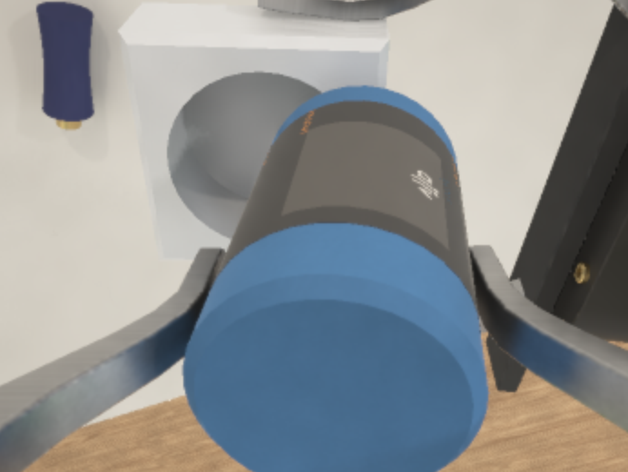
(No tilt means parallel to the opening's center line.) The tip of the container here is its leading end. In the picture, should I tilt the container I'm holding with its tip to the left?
Yes
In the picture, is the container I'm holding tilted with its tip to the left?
No
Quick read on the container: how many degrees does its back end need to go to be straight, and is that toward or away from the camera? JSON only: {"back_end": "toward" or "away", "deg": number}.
{"back_end": "away", "deg": 2}
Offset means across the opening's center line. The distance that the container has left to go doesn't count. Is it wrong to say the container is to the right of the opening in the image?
No
